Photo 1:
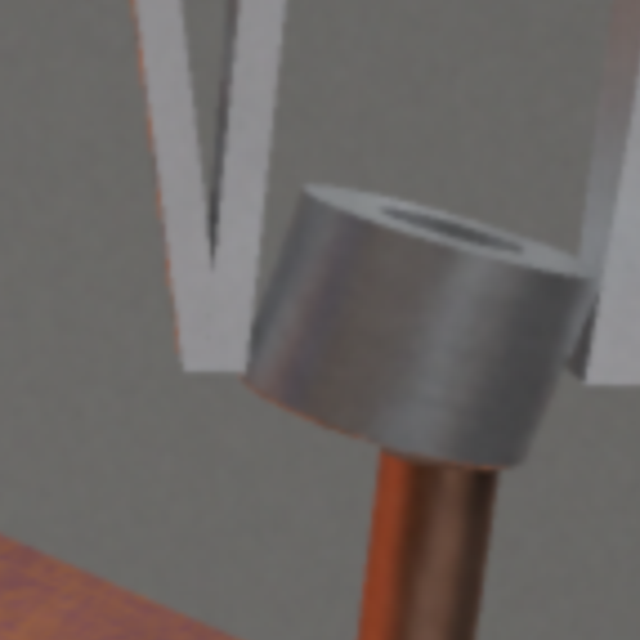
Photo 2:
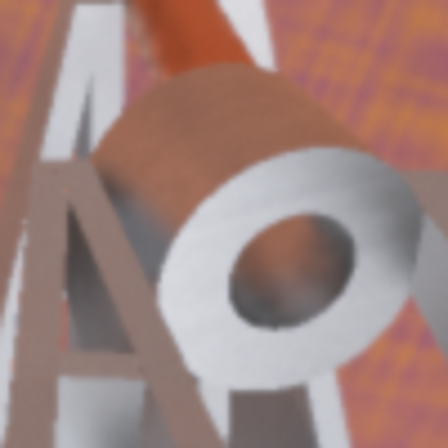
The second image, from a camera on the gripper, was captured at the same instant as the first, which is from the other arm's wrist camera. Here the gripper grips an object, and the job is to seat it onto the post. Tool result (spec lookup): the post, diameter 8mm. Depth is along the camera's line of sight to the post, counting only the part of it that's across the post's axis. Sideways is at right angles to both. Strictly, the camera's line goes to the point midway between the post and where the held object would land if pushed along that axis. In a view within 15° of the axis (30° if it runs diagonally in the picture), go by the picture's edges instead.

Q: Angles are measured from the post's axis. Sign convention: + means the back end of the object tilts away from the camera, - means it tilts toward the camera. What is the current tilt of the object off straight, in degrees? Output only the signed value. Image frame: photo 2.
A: +8

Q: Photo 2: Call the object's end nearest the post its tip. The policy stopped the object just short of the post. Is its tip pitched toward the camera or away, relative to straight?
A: Its tip is pitched toward the camera.

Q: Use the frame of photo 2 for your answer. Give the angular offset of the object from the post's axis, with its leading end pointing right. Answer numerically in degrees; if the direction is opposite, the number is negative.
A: -12

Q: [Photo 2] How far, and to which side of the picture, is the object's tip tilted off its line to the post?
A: 12° to the left

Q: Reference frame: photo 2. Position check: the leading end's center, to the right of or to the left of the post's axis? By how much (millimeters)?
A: left, 4 mm
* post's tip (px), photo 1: (440, 452)
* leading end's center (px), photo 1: (377, 415)
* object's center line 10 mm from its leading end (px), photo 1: (432, 276)
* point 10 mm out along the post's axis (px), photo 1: (459, 308)
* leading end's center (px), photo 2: (201, 178)
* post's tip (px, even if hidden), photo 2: (253, 160)
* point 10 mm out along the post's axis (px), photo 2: (290, 227)
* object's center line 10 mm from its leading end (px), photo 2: (268, 248)
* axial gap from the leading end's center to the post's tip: 2 mm
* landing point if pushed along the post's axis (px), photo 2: (193, 162)
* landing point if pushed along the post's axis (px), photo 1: (373, 450)
